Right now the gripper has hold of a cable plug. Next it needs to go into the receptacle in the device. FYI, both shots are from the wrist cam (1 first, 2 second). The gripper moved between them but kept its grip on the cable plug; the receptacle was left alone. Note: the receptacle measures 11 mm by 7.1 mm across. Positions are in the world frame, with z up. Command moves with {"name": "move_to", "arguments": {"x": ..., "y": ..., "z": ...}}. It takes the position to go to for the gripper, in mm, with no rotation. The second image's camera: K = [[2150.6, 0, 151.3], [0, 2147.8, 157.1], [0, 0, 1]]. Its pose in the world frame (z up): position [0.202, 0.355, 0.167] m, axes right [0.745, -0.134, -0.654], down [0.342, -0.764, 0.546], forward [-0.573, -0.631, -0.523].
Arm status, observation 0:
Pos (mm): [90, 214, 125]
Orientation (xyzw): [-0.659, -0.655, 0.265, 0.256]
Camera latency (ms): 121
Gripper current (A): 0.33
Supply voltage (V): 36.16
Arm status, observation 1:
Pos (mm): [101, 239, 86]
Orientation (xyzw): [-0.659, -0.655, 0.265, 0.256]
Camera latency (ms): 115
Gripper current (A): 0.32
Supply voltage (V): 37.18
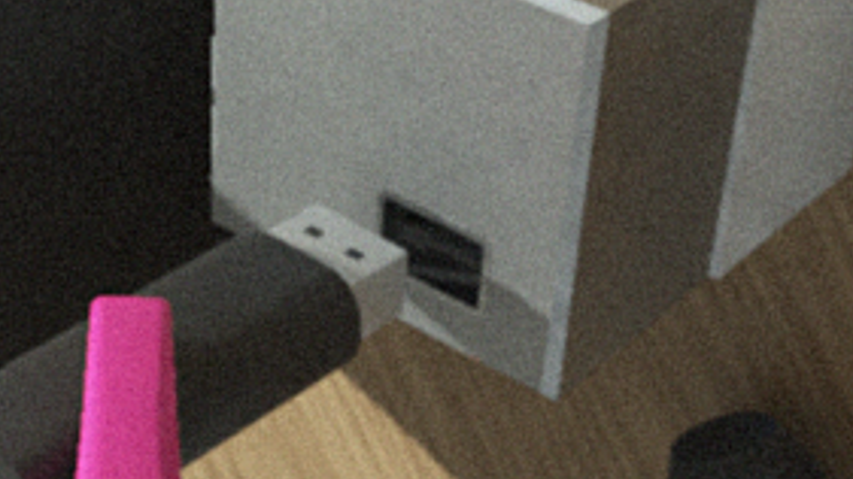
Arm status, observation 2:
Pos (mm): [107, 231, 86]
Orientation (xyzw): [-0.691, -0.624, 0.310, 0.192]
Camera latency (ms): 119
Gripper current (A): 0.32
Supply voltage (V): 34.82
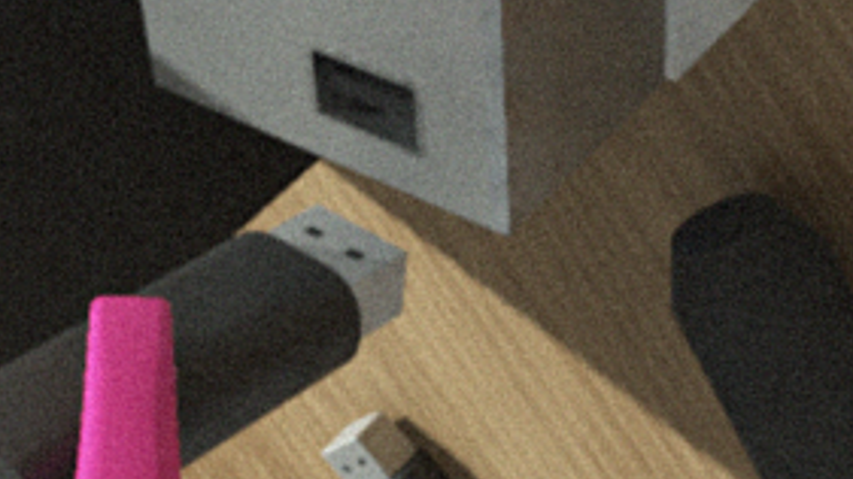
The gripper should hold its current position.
{"name": "move_to", "arguments": {"x": 107, "y": 231, "z": 86}}
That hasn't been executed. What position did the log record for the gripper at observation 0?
[90, 214, 125]
